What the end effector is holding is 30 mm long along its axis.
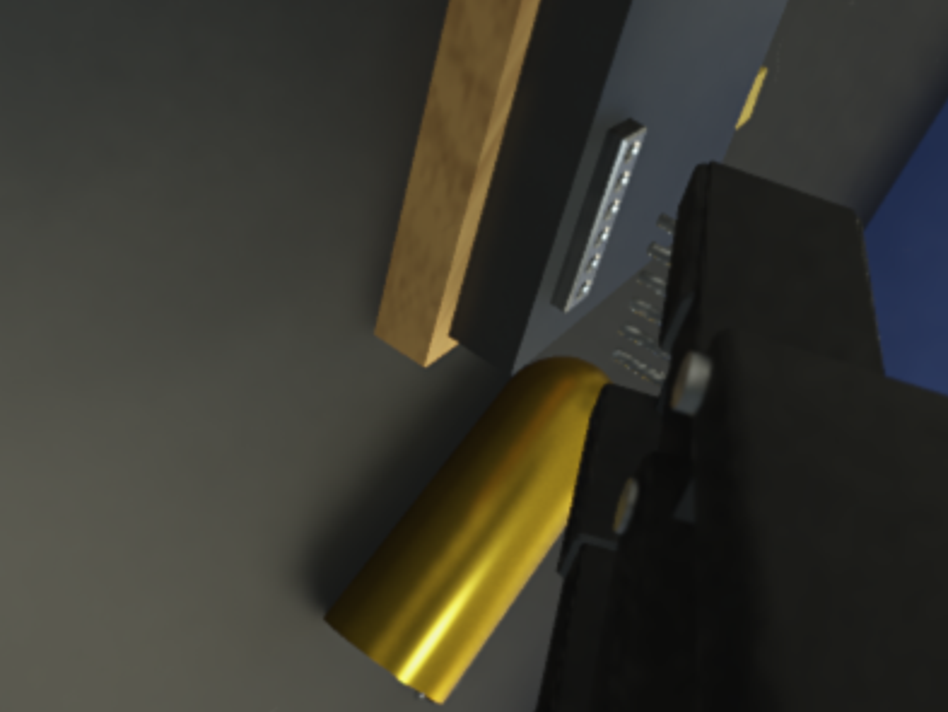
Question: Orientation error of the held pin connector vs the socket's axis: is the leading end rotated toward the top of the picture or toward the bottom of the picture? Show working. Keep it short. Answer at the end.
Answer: Leading end at (636, 288)
10 mm back along its center line: (693, 321)
If it were straight, that would be at (692, 323)
The difference has a component of 2.0 px toward the top of the picture
At about 6.93 px/mm, that's 2.0 / 6.93 = 0.3 mm
Its tail end leans asin(0.3 / 10) = 2° that way, so its leading end points toward the bottom of the picture
=> down

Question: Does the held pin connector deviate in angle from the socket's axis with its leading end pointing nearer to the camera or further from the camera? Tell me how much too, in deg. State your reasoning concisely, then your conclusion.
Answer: If it were straight, the held pin connector would be seen about 76° from end-on
It's seen about 74° from end-on
Its tail end leans 76 - 74 = 2° nearer to the camera, so its leading end points further from the camera
=> further, 2°

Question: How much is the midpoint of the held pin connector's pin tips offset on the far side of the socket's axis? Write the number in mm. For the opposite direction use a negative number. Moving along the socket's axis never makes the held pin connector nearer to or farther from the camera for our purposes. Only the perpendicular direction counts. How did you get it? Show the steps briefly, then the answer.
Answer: Leading end at (636, 288), socket at (606, 224)
Gap along the axis ≈ 7.9 mm
Pushed straight in, it lands at (592, 261)
Its miss has a component of 8.4 px further from the camera
Scale that way ≈ 2.05 px/mm
Offset = 8.4 / 2.05 = 4.1 mm
=> 4.1

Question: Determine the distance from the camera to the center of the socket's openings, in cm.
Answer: 14.6 cm

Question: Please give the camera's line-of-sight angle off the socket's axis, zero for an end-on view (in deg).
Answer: 72°
